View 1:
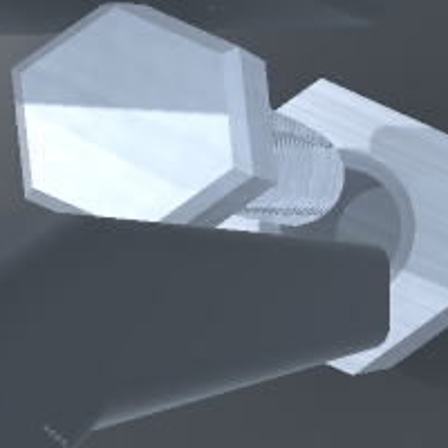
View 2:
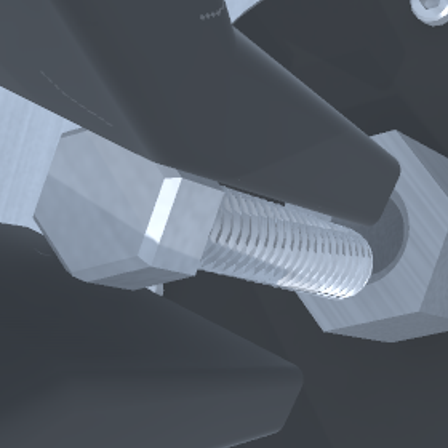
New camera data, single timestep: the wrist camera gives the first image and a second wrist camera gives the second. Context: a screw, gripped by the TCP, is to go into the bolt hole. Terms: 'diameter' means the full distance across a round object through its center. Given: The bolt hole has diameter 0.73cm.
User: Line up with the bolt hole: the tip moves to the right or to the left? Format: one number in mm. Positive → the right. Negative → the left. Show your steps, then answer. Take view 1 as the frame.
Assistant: Tip at (295, 175), bolt hole at (337, 226)
Gap along the axis ≈ 2.9 mm
Pushed straight in, it lands at (307, 179)
Its miss has a component of 29.4 px to the left
Scale that way ≈ 16.74 px/mm
Offset = 29.4 / 16.74 = 1.8 mm
Answer: 1.8
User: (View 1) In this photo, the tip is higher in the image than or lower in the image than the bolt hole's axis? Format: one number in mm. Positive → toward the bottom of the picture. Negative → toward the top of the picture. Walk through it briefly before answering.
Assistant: Tip at (295, 175), bolt hole at (337, 226)
Gap along the axis ≈ 2.9 mm
Pushed straight in, it lands at (307, 179)
Its miss has a component of 46.8 px toward the top of the picture
Scale that way ≈ 16.53 px/mm
Offset = 46.8 / 16.53 = 2.8 mm
Answer: -2.8
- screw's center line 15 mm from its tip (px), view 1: (213, 149)
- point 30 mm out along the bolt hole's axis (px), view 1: (163, 187)
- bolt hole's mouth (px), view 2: (359, 230)
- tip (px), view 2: (342, 264)
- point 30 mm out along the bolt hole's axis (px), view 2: (84, 136)
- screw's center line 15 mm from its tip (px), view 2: (223, 231)
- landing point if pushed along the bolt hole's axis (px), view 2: (361, 269)
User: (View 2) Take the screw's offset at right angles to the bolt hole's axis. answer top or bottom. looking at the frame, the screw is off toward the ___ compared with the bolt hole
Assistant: bottom
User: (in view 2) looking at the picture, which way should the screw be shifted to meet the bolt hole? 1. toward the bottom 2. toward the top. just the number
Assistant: 2
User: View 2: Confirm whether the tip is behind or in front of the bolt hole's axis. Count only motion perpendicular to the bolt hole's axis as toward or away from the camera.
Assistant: in front
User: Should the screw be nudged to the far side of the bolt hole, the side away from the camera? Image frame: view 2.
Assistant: Yes
